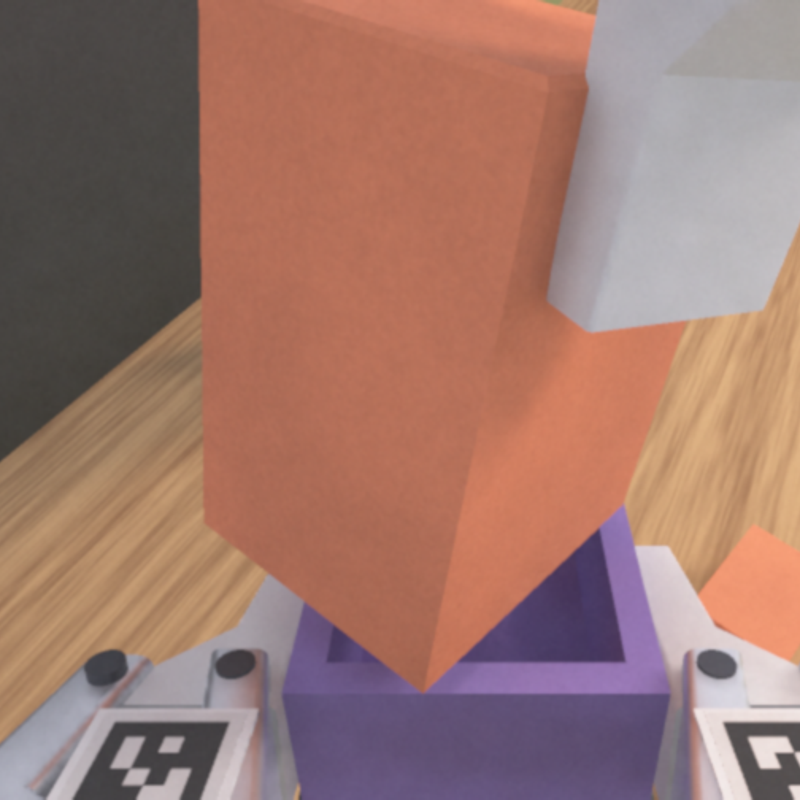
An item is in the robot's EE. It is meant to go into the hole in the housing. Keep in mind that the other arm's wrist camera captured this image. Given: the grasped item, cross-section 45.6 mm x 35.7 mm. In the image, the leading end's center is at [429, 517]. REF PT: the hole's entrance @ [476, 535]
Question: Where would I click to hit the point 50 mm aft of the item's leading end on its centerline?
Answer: [497, 147]
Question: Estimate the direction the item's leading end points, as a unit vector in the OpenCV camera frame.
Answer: [-0.17, 0.84, 0.52]
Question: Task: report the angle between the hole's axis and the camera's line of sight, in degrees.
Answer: 49 degrees
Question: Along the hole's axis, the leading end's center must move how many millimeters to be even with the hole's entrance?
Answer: 7.7 mm
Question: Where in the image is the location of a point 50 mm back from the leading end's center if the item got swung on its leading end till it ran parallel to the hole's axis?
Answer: [414, 140]
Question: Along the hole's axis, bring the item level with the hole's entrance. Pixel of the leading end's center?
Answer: [431, 560]
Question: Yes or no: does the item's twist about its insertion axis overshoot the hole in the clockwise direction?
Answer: Yes
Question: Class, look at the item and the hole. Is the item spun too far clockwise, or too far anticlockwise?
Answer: clockwise
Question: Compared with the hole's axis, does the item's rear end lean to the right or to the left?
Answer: right
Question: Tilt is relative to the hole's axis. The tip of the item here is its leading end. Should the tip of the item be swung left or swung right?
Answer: It should be swung right.
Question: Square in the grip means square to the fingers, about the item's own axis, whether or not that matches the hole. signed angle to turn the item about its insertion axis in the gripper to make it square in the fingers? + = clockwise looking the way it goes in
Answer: +26°
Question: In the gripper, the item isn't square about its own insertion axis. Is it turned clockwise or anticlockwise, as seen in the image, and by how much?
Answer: anticlockwise, 26°
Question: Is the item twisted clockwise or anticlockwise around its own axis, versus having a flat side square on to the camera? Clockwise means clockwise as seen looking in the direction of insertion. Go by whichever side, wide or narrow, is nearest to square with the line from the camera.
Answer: clockwise
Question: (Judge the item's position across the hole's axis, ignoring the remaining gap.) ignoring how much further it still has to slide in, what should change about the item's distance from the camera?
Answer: make it farther
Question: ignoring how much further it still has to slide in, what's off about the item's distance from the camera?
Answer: it's too close
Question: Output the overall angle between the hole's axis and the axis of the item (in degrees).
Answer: 10 degrees
